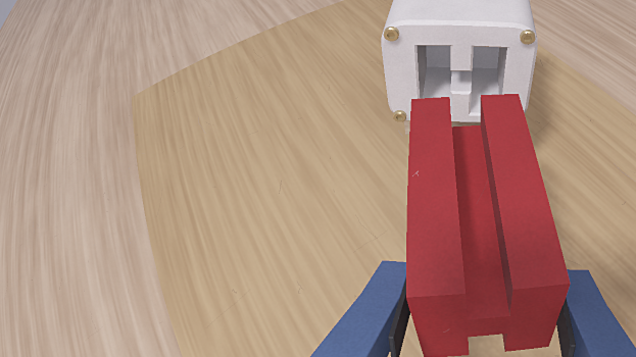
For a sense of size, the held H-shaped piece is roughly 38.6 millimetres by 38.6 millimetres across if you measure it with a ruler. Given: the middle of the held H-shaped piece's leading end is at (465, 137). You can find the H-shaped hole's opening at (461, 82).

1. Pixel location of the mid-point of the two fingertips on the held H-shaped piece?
(484, 280)
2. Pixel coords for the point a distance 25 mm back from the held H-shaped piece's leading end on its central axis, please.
(471, 183)
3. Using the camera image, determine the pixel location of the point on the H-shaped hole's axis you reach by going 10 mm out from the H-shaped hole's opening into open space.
(460, 96)
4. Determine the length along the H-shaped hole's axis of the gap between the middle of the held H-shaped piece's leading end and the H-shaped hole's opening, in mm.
42.5
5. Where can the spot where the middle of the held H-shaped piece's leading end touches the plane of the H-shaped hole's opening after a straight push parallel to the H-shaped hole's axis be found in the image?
(467, 71)
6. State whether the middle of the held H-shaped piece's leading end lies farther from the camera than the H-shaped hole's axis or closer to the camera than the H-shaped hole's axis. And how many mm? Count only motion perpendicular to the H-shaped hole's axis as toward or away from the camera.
6.6 mm closer
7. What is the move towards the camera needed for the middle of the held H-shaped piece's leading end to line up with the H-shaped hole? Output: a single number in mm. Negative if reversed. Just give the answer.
-6.6
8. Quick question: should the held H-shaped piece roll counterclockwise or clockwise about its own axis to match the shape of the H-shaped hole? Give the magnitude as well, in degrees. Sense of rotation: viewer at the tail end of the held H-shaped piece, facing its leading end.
2.0° clockwise
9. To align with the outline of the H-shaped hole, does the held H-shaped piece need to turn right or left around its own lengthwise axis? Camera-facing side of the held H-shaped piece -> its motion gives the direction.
right
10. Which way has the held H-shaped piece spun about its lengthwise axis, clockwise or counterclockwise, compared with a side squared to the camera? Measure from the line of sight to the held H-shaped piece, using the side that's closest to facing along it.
clockwise
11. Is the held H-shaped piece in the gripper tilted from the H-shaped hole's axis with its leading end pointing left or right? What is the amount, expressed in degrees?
4.5° left
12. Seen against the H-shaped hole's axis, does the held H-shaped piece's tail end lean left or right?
right
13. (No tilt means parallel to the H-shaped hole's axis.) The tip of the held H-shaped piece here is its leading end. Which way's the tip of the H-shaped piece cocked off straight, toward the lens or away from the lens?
Away
